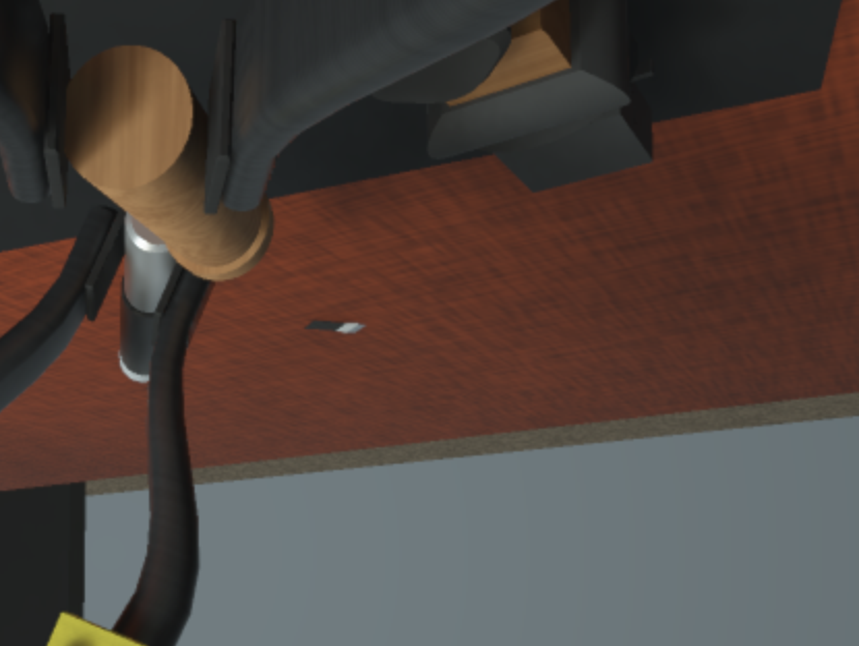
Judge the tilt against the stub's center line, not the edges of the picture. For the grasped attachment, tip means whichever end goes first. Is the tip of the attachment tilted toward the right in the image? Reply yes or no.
yes
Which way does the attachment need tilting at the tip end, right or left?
Left
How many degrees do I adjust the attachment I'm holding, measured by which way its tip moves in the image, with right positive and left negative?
-13°
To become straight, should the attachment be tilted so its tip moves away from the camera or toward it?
It should be tilted so its tip moves toward the camera.
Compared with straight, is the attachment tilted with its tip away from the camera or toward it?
It's tilted with its tip away from the camera.
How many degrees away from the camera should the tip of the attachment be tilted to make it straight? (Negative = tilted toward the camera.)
-11°
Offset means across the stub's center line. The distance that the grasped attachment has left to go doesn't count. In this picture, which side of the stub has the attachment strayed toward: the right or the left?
It has strayed toward the right.
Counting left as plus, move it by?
12.1 mm
